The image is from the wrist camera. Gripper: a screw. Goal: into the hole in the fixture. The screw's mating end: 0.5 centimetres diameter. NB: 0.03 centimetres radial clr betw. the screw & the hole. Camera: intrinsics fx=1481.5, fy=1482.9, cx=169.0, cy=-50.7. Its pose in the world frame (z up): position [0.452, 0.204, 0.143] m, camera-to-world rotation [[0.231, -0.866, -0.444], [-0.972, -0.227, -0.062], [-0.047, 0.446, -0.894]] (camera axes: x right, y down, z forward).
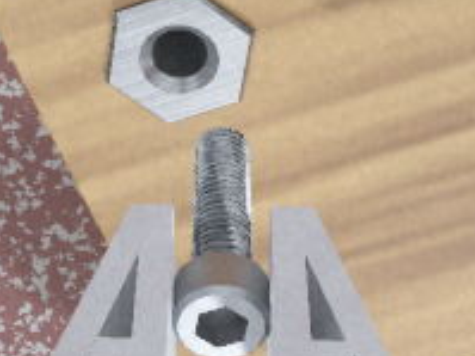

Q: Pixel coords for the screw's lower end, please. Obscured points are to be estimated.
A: [222, 147]
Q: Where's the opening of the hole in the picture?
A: [179, 59]
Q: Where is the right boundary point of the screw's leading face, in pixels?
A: [249, 148]
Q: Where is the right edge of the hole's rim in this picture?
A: [207, 61]
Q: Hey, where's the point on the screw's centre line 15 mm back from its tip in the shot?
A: [221, 261]
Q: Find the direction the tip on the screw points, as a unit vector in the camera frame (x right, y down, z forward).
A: [0.03, -0.50, 0.86]
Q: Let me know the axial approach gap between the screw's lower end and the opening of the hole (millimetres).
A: 15.2
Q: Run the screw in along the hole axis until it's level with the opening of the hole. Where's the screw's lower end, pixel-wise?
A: [224, 60]
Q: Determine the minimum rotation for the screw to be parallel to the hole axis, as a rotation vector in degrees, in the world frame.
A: [-2, 3, 0]
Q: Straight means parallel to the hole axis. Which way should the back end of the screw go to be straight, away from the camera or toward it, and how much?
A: Toward the camera, 4 degrees.
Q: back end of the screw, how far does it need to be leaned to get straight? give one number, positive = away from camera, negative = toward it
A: -4°
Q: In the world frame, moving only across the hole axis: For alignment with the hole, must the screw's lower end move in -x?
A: Yes
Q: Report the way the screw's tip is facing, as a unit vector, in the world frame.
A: [0.06, 0.03, -1.00]
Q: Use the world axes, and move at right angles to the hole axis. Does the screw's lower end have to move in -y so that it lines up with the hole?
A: No
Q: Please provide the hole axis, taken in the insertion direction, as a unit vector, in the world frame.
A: [0.00, 0.00, -1.00]
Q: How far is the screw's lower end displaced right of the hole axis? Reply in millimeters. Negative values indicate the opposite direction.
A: 4.6
